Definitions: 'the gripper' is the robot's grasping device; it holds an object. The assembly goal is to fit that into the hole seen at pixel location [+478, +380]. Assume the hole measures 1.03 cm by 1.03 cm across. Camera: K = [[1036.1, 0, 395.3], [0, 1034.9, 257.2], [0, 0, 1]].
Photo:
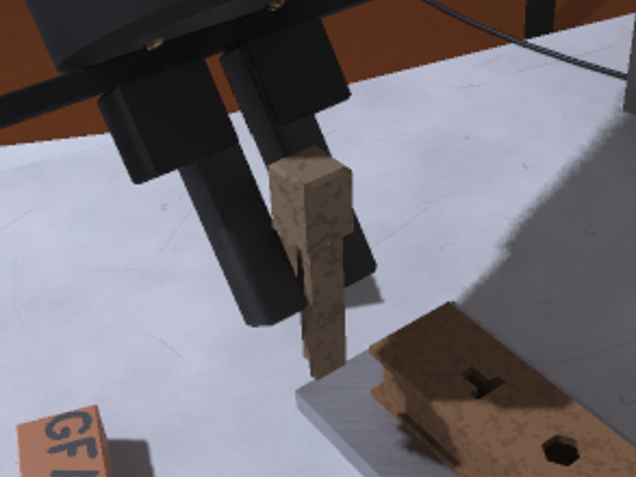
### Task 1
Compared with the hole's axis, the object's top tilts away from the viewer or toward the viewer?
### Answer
away

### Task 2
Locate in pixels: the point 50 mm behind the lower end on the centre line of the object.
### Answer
(312, 211)

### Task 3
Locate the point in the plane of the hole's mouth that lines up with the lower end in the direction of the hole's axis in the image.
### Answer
(322, 382)

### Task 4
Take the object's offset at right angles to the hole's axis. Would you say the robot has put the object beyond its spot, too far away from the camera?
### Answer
Yes

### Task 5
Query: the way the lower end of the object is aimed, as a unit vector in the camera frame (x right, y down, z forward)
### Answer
[0.00, 0.79, 0.61]

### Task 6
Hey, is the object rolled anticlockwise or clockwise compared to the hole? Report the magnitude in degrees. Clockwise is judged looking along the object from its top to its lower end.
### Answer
anticlockwise, 2 degrees

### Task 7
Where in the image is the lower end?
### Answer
(320, 364)

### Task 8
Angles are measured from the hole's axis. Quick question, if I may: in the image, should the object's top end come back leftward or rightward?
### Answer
It should come back 2° leftward.

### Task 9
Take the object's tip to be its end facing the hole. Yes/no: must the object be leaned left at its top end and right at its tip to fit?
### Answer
yes
